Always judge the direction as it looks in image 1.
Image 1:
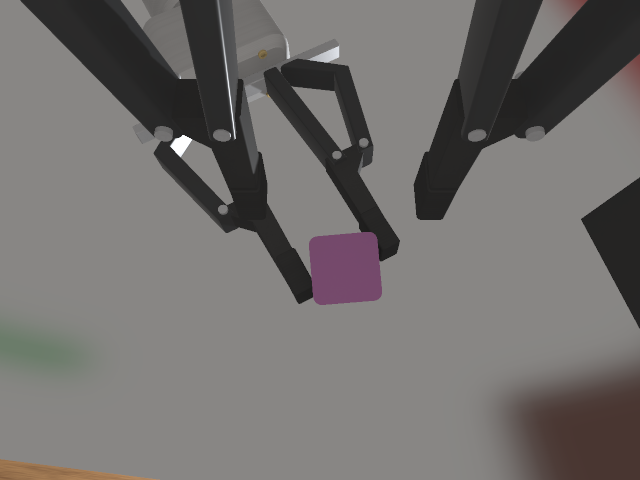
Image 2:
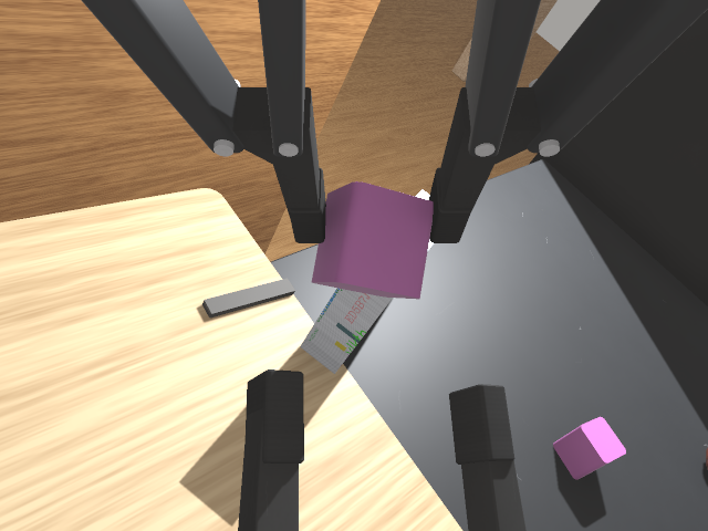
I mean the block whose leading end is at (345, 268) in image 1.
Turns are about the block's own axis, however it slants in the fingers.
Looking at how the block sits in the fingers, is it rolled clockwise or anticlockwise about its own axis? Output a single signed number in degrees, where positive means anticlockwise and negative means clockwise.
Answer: -22
